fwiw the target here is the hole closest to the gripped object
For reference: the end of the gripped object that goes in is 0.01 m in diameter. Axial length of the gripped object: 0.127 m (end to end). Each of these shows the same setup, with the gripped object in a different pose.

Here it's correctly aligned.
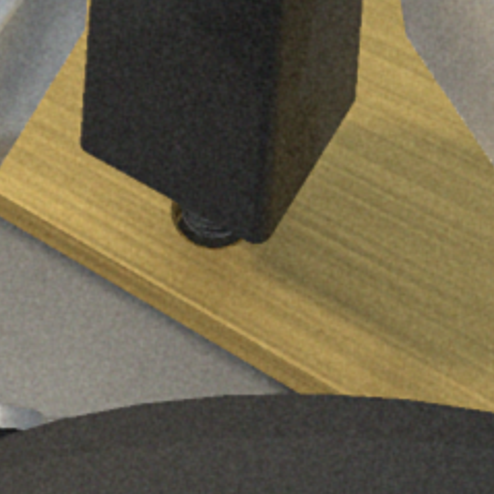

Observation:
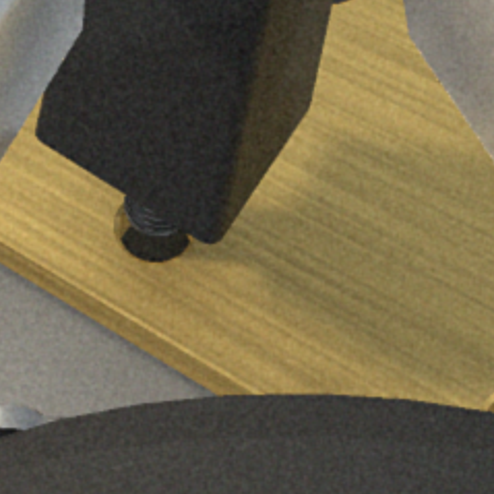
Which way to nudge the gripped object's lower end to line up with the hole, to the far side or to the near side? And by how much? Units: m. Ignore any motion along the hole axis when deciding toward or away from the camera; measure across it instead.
0.000 m
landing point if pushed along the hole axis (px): x=155, y=223
